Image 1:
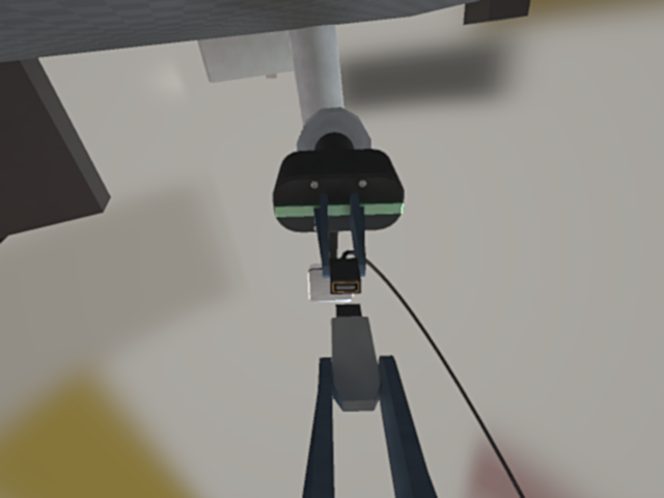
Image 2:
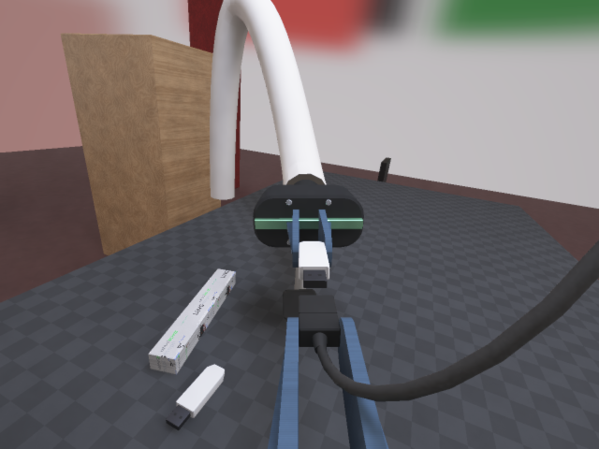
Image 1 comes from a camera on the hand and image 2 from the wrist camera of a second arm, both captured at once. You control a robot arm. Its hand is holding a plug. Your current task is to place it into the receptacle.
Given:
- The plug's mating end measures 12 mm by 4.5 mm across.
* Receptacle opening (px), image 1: (345, 287)
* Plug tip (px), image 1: (347, 307)
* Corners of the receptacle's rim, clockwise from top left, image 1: (333, 283), (358, 282), (358, 291), (333, 291)
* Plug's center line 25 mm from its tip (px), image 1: (352, 345)
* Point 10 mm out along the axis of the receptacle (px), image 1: (347, 298)
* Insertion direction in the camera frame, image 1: [-0.02, -0.45, 0.89]
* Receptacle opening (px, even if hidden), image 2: (316, 303)
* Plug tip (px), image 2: (315, 284)
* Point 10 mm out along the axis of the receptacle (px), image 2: (314, 292)
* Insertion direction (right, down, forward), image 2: [0.00, 0.31, -0.95]
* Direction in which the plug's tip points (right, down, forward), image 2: [0.00, 0.31, -0.95]
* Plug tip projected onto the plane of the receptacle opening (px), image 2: (316, 298)
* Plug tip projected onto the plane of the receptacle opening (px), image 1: (346, 291)
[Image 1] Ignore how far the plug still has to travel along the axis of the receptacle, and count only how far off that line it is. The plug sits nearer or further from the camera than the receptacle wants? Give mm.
Further, 2.9 mm.
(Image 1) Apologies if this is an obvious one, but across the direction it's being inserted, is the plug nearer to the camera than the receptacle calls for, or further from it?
further
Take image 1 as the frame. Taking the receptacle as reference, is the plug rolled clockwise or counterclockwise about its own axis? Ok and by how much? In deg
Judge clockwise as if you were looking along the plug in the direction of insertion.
0°
